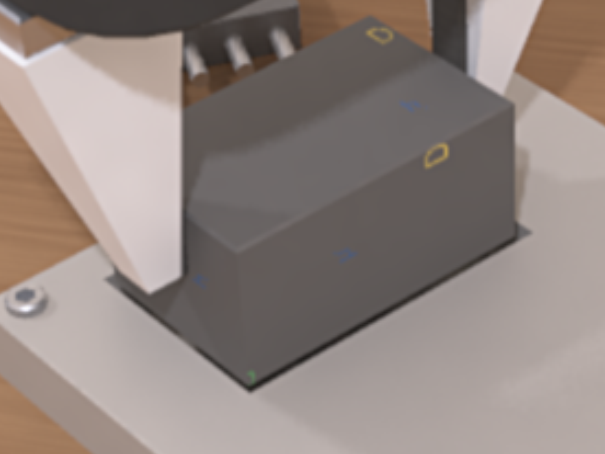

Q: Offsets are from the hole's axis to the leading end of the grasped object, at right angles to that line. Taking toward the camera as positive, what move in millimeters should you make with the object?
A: -1.7 mm

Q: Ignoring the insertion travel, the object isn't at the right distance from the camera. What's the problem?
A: It's too close to the camera.

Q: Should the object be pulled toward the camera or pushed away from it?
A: pushed
